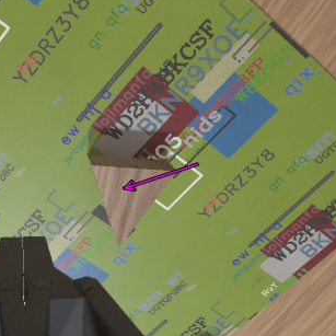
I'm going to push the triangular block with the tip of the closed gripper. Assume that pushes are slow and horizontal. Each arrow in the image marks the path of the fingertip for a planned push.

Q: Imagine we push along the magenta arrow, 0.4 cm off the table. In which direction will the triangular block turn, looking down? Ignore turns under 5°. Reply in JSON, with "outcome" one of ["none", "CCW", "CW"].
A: {"outcome": "CCW"}
